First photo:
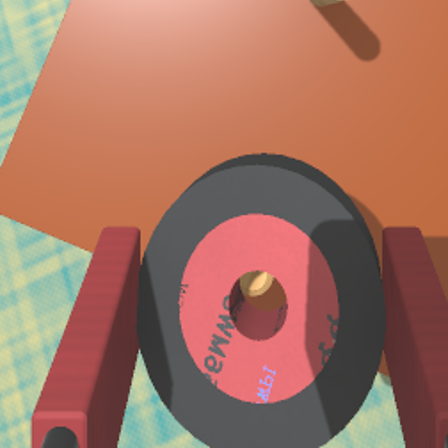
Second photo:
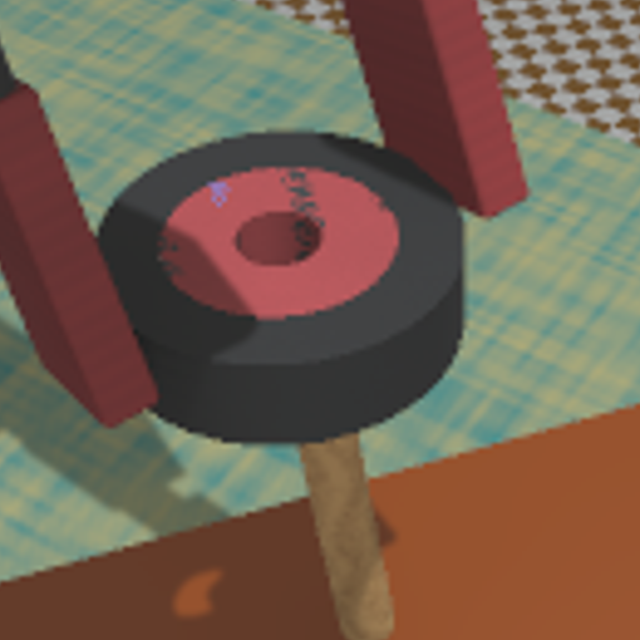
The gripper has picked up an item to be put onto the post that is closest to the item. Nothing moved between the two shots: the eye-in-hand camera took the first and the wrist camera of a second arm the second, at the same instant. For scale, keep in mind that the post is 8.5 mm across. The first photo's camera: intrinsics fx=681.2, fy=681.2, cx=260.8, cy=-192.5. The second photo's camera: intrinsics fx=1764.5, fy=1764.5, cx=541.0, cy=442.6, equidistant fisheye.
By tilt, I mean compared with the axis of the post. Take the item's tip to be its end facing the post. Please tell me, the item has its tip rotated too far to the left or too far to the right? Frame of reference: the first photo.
Too far to the right.
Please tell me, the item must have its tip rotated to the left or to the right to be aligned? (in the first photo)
To the left.
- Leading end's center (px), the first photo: (266, 278)
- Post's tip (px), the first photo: (253, 274)
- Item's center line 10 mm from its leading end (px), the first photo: (260, 297)
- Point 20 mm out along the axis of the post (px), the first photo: (251, 314)
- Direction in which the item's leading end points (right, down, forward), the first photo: [0.12, 0.30, 0.95]
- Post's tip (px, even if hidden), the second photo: (304, 329)
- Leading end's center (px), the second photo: (284, 322)
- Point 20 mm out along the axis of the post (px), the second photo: (280, 212)
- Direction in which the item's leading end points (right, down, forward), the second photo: [-0.05, 0.71, 0.71]
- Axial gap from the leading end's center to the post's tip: 3.1 mm
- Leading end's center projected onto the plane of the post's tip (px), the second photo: (287, 339)
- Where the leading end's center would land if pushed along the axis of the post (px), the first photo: (266, 273)
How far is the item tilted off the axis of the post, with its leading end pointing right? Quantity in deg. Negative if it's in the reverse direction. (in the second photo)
-6
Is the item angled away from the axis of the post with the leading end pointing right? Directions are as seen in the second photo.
No
